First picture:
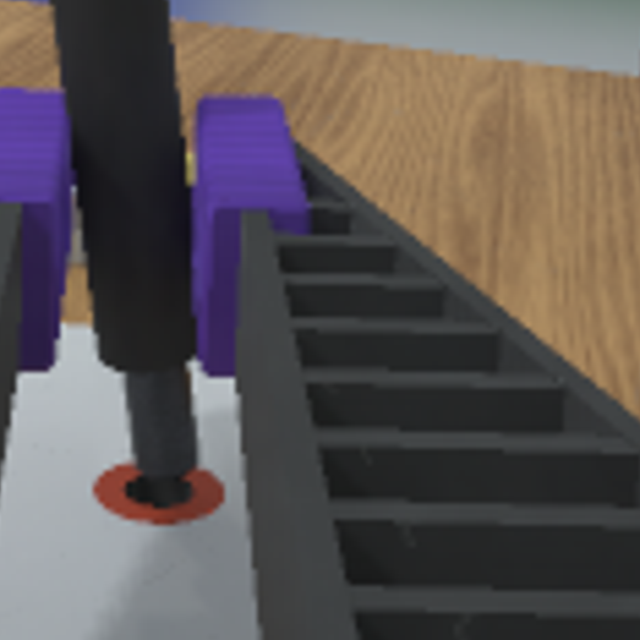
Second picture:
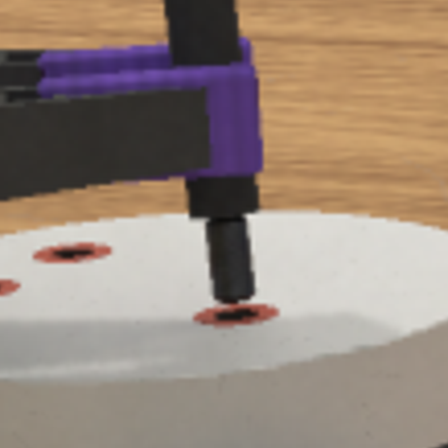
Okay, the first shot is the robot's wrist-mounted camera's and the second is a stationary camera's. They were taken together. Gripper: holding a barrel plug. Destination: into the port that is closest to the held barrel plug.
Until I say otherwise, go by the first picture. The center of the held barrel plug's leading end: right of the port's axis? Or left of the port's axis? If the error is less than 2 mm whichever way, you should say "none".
none
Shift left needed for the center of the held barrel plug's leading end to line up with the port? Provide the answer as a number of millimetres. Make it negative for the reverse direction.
+1
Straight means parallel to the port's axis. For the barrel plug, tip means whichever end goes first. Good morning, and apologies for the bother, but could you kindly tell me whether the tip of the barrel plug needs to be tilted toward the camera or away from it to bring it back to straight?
Toward
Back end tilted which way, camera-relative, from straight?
Toward the camera.
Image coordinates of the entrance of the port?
(159, 490)
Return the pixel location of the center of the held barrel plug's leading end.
(168, 470)
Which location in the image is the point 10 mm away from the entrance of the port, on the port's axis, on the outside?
(163, 376)
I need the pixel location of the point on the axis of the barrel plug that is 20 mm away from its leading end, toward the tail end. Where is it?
(139, 243)
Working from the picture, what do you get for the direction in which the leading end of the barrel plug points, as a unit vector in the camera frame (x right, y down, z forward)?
[0.11, 0.97, 0.23]
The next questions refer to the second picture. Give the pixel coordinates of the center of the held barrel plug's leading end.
(235, 301)
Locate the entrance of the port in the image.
(236, 315)
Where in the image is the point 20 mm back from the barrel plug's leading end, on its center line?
(216, 144)
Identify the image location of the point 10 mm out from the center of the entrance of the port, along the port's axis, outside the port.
(230, 237)
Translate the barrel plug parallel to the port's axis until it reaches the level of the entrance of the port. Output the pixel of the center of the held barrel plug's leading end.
(236, 316)
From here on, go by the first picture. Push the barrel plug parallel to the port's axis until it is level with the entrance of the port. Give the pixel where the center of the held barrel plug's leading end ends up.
(167, 491)
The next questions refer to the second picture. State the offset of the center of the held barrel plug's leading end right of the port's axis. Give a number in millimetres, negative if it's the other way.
0
